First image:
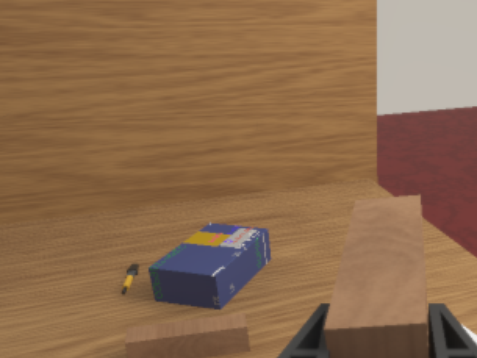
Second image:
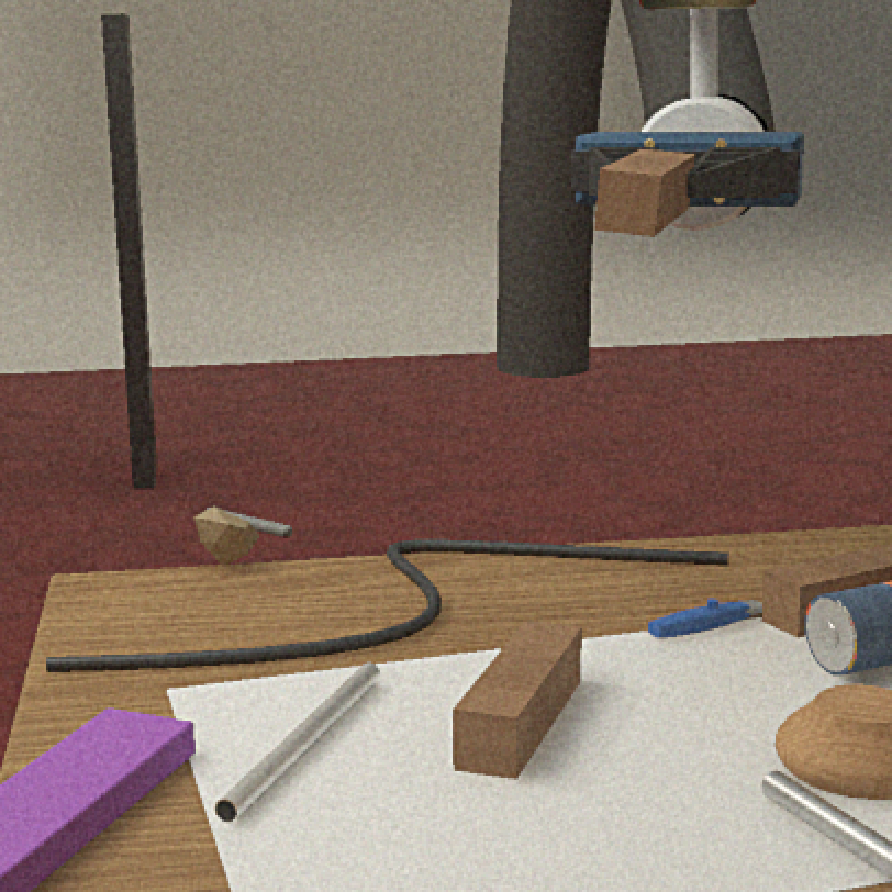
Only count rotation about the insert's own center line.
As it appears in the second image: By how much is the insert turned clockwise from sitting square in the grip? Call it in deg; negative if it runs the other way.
6

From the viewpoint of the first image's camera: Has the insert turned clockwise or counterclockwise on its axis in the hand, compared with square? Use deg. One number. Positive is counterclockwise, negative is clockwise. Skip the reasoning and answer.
6
